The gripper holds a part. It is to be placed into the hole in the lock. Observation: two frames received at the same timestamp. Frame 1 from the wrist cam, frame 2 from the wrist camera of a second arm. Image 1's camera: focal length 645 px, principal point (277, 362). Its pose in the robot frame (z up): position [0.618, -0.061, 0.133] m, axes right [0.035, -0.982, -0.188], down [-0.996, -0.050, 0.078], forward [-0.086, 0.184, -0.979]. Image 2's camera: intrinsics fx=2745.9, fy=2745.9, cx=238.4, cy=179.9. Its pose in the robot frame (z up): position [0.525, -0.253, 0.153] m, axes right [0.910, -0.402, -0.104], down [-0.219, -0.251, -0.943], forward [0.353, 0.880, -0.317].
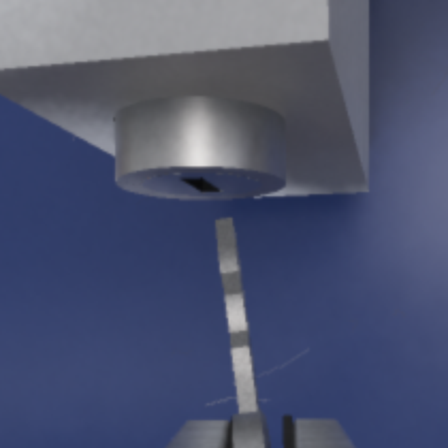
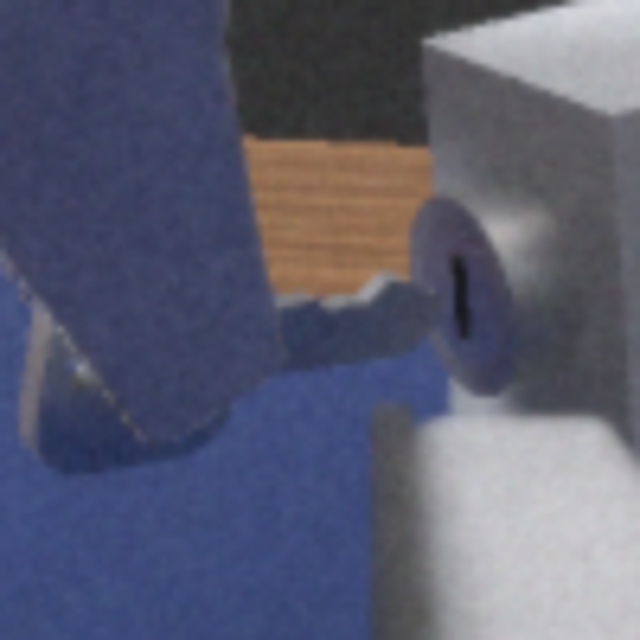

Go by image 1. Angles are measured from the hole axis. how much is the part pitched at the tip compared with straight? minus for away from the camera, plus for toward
-13°

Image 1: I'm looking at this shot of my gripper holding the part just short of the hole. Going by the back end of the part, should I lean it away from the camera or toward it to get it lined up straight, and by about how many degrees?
Away from the camera, 13°

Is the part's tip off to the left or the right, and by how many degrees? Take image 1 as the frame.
The left, 6°

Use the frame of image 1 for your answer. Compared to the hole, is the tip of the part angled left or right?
Left.

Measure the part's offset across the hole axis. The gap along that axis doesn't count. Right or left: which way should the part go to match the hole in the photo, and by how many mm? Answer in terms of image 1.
Left, 2.5 mm

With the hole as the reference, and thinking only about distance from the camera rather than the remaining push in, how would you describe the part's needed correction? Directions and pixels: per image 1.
Further from the camera

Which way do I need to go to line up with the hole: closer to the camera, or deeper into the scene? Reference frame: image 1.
Deeper into the scene.

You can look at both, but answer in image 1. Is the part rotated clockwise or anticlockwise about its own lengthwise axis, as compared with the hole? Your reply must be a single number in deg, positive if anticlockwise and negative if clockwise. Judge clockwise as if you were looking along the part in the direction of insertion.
-10

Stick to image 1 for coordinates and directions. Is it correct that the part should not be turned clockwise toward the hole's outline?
Yes
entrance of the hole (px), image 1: (202, 185)
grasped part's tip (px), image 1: (224, 222)
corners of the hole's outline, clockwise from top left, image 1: (178, 178), (202, 177), (223, 191), (202, 192)
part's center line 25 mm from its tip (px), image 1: (253, 439)
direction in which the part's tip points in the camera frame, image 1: [-0.14, -0.98, 0.14]
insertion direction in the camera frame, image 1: [-0.01, -1.00, -0.08]
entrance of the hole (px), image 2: (461, 296)
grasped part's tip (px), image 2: (434, 308)
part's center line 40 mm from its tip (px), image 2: (67, 361)
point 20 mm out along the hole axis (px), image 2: (272, 351)
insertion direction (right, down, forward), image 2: [0.89, -0.23, 0.39]
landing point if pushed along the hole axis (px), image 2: (476, 296)
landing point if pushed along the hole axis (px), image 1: (224, 182)

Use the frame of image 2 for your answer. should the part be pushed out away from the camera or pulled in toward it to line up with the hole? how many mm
pushed out away from the camera, 3.0 mm

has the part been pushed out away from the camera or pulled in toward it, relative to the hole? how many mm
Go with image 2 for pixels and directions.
pulled in toward the camera, 3.0 mm
